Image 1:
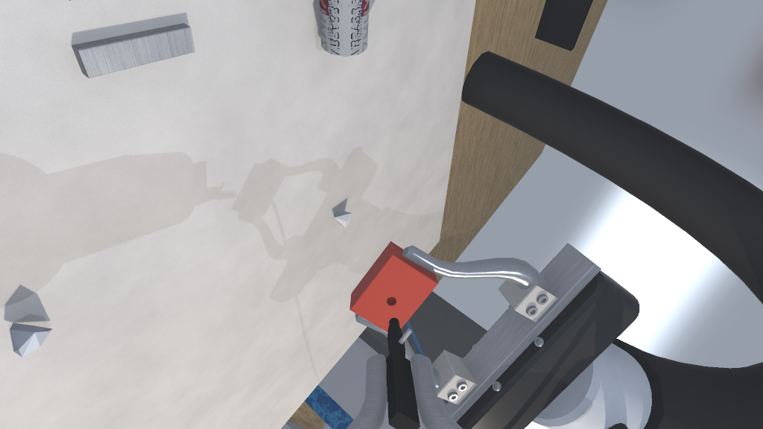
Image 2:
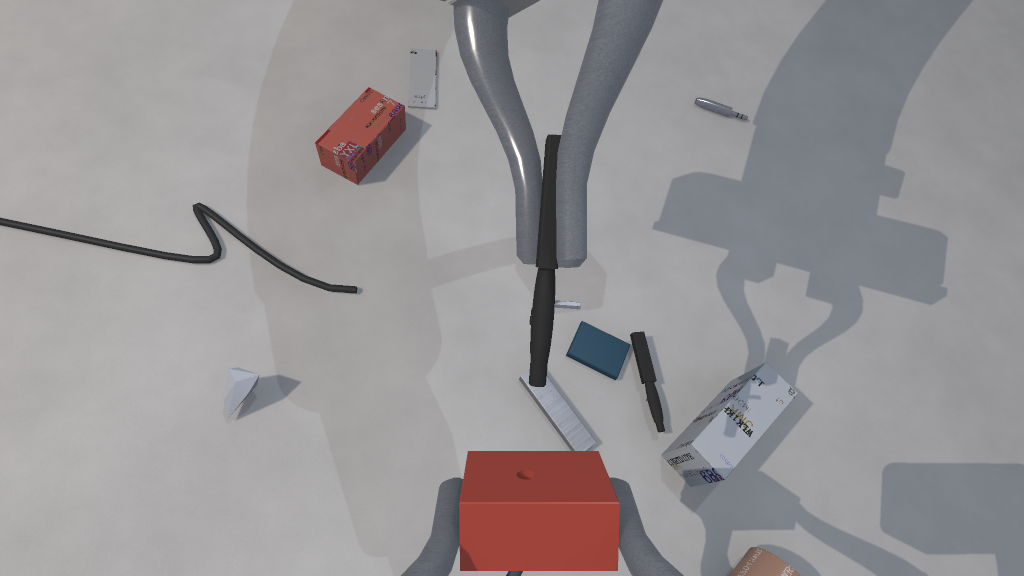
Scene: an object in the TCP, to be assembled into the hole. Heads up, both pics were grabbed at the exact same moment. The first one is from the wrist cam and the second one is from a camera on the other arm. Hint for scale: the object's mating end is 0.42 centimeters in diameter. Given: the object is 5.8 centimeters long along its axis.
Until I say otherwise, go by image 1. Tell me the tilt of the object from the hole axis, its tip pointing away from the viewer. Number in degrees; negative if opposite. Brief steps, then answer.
If it were straight, the object would be seen about 33° from end-on
It's seen about 28° from end-on
Its rear end leans 33 - 28 = 5° toward the viewer, so its tip points away from the viewer
Final answer: 5

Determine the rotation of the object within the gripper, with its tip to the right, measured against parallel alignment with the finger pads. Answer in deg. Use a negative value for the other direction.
0

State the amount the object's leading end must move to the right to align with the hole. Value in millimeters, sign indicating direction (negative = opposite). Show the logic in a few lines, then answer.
Tip at (394, 321), hole at (391, 301)
Gap along the axis ≈ 21.6 mm
Pushed straight in, it lands at (391, 295)
Its miss has a component of 0.6 px to the right
Scale that way ≈ 2.14 px/mm
Offset = 0.6 / 2.14 = 0.3 mm
Final answer: -0.3

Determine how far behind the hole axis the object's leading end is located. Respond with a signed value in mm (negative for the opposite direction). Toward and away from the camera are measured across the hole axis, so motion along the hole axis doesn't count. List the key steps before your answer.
Image 1: tip at (394, 321), hole at (391, 301)
Image 2: tip at (537, 385), hole at (526, 474)
Let g be the gap along the axis, d the offset away from image 1's camera, and s the offset to the right in image 1
s ≈ 0.3 mm
In image 1 it looks 8.3 mm out along the axis: 0.51 g + 0.86 d = 8.3
In image 2 it looks 20.2 mm out along the axis: 0.89 g - 0.3 d - 0.33 s = 20.2
Solving: g = 21.7 mm, d = -3.2 mm
Final answer: -3.2

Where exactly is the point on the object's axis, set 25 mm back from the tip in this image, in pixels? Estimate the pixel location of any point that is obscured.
(397, 355)

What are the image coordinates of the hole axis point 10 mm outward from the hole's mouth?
(392, 313)

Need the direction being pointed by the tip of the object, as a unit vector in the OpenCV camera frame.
[-0.01, -0.22, 0.98]

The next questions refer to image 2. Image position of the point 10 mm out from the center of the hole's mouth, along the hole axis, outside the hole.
(526, 435)

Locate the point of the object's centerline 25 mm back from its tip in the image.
(545, 280)

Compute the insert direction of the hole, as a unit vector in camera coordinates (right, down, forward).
[0.00, 0.99, 0.13]

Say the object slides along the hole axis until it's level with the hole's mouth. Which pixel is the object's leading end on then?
(536, 471)

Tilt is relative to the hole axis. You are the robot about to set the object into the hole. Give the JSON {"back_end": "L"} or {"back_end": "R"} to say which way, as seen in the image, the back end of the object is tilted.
{"back_end": "R"}
